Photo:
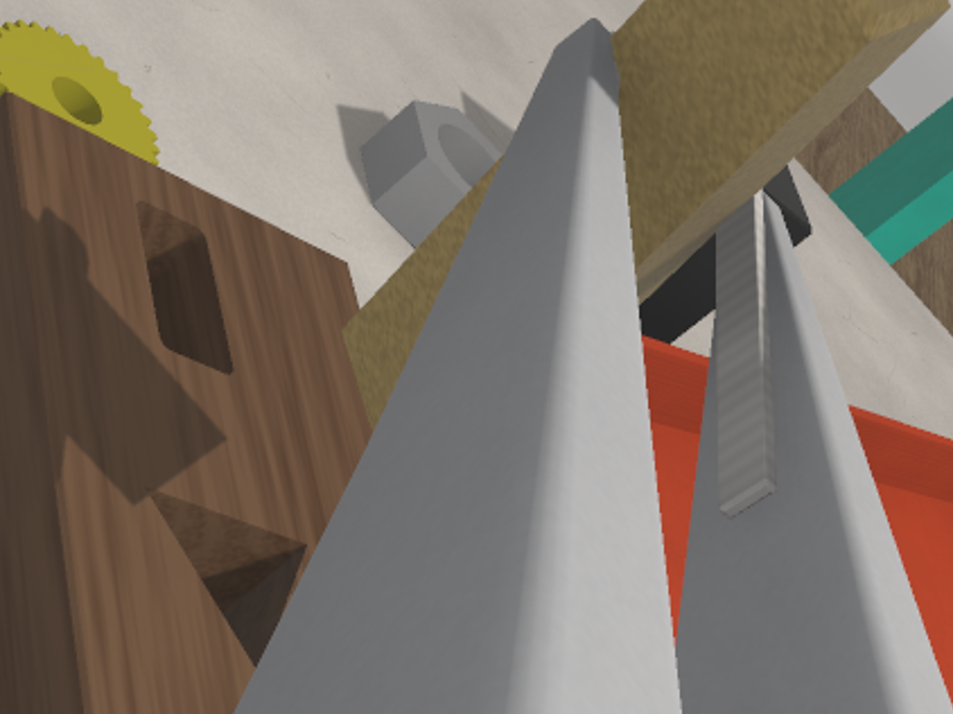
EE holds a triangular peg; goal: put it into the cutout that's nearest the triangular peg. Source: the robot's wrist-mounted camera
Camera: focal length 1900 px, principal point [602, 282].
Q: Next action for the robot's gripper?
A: Swing the triangular peg's rear end 4.8 degrees down in the image and 10.2 degrees away from the camera, pivoting on its leading end. Twist it 23.8 degrees counterclockwise, as seen from its rear end. Move the triangular peg 0.9 mm toward the camera. Then slide it straight in.
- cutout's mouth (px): [238, 567]
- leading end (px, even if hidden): [408, 428]
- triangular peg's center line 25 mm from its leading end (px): [575, 259]
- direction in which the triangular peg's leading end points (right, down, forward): [-0.61, 0.60, 0.51]
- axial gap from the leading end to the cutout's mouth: 22.7 mm
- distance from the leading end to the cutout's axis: 0.9 mm
